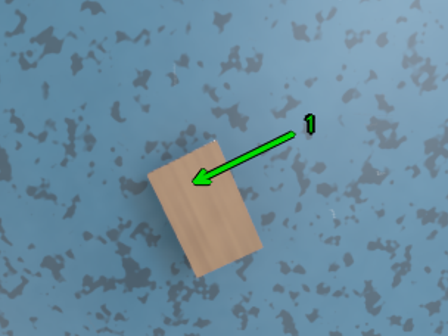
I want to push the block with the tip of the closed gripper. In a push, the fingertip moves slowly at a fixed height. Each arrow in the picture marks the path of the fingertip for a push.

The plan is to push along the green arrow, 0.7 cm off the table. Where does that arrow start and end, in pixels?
From (292, 134) to (195, 181)

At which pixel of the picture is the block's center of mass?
(204, 209)

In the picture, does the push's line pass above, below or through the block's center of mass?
Above it

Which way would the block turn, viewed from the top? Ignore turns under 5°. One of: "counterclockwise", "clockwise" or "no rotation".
counterclockwise
